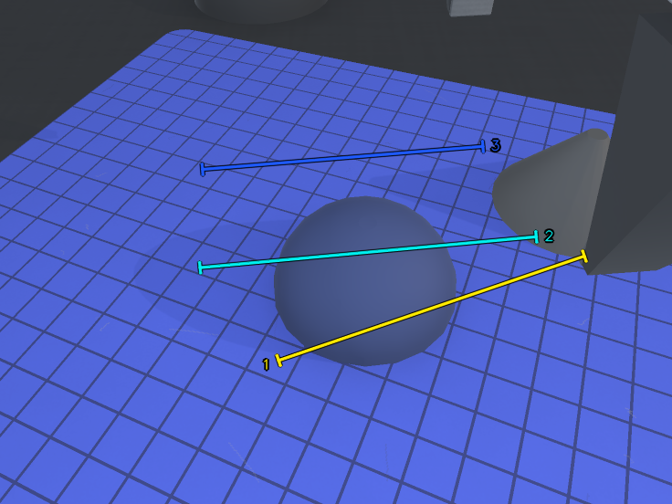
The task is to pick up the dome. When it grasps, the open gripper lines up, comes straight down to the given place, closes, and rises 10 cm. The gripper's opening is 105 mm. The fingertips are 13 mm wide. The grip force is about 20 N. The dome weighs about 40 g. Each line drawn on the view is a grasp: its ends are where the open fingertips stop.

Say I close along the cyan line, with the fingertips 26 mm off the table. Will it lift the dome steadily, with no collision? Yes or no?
No
